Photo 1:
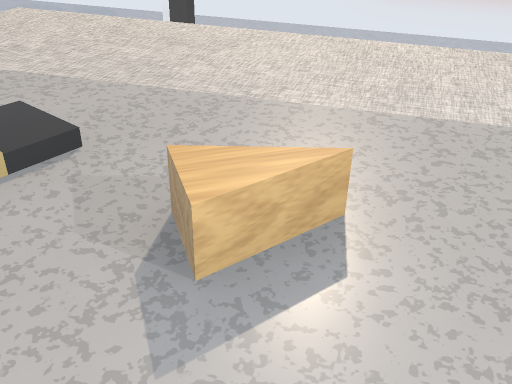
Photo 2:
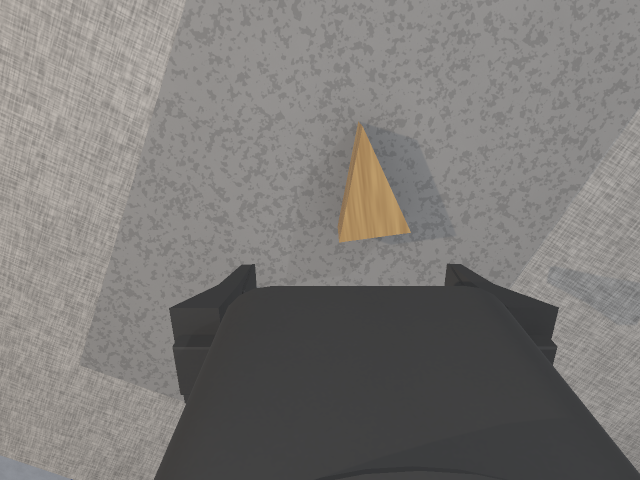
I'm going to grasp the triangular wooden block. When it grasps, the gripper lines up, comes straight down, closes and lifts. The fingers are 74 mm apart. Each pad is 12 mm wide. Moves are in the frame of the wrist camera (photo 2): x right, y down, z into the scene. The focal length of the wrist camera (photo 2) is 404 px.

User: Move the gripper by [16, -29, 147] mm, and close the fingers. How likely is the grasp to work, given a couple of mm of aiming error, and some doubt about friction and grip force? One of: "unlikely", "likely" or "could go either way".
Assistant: could go either way

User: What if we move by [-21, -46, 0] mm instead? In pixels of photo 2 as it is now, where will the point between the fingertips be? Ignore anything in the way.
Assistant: [297, 160]

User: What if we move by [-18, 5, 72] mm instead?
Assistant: [308, 275]

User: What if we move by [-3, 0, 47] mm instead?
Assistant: [337, 268]

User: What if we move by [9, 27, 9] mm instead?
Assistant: [369, 339]
